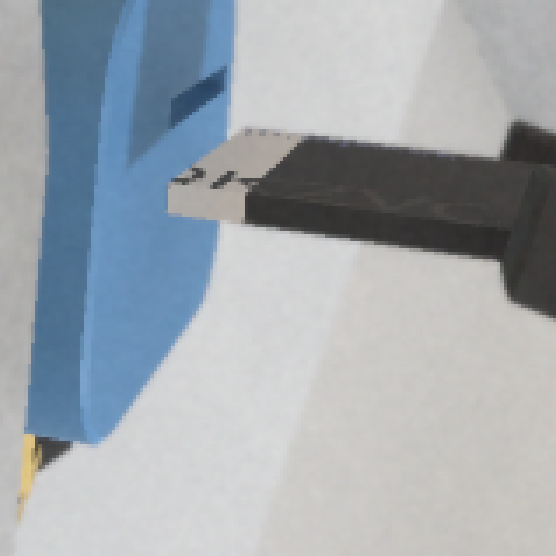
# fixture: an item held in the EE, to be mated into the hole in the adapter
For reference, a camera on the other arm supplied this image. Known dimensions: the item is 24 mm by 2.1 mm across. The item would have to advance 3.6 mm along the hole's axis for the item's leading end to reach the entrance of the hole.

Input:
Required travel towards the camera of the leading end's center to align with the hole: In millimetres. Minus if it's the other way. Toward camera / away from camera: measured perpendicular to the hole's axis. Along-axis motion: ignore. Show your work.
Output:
Leading end at (207, 165), hole at (200, 94)
Gap along the axis ≈ 3.6 mm
Pushed straight in, it lands at (161, 159)
Its miss has a component of 31.9 px nearer to the camera
Scale that way ≈ 2.37 px/mm
Offset = 31.9 / 2.37 = 13.5 mm
Answer: -13.5
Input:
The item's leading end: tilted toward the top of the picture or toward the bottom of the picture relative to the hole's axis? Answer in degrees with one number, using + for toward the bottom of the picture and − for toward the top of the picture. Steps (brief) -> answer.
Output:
Leading end at (207, 165)
20 mm back along its center line: (476, 201)
If it were straight, that would be at (477, 199)
The difference has a component of 1.3 px toward the bottom of the picture
At about 14.22 px/mm, that's 1.3 / 14.22 = 0.1 mm
Its tail end leans asin(0.1 / 20) = 0° that way
Answer: 0
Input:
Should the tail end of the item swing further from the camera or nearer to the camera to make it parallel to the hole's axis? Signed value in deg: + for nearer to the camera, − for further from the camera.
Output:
-3
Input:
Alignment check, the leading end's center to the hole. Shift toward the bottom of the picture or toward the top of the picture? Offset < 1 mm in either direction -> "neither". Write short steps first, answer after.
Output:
Leading end at (207, 165), hole at (200, 94)
Gap along the axis ≈ 3.6 mm
Pushed straight in, it lands at (161, 159)
Its miss has a component of 68.6 px toward the bottom of the picture
Scale that way ≈ 12.56 px/mm
Offset = 68.6 / 12.56 = 5.5 mm
Answer: up
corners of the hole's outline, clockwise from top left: (171, 99), (227, 65), (225, 90), (169, 130)
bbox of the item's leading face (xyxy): [164, 126, 243, 213]
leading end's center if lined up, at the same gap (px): (242, 99)
